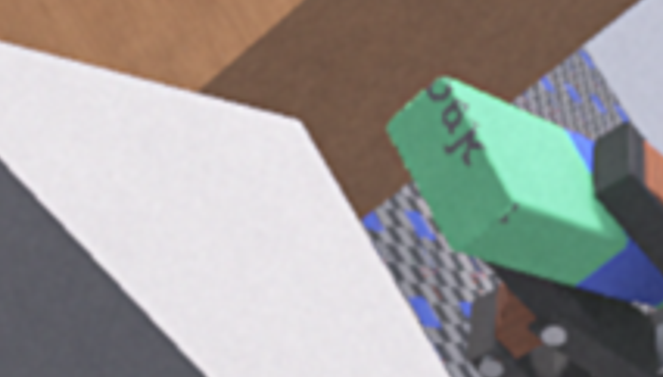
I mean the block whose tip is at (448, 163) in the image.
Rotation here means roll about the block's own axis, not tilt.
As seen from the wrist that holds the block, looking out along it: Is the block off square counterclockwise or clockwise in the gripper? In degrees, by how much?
Clockwise, 8.8°
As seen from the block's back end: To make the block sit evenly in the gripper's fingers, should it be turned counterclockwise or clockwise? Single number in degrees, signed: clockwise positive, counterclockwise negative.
-8.8
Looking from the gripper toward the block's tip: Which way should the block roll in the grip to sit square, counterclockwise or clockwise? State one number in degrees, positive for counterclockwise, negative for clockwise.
8.8
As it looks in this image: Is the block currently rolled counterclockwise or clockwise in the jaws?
Counterclockwise
